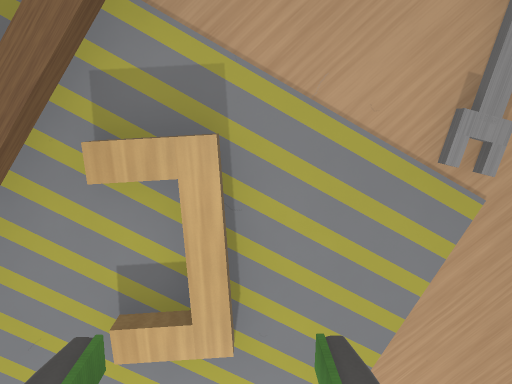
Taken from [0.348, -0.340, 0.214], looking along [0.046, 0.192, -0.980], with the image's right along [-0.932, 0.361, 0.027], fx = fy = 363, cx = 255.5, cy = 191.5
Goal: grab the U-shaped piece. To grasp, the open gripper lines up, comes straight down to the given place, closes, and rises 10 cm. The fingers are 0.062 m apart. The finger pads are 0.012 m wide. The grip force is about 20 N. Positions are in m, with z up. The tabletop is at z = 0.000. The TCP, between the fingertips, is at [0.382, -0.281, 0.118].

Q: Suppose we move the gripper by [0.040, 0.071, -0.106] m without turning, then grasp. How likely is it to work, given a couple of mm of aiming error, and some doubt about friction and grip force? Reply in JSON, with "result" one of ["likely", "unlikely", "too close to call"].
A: {"result": "unlikely"}

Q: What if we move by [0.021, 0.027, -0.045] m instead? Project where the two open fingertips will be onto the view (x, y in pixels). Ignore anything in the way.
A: [129, 354] and [272, 353]

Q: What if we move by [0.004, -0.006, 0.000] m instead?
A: [84, 340] and [296, 339]

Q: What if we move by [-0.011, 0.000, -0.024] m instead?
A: [159, 298] and [330, 298]

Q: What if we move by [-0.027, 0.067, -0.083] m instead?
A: [260, 341] and [372, 341]

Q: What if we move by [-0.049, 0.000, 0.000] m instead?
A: [260, 294] and [471, 294]

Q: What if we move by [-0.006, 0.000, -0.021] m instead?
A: [143, 308] and [320, 308]
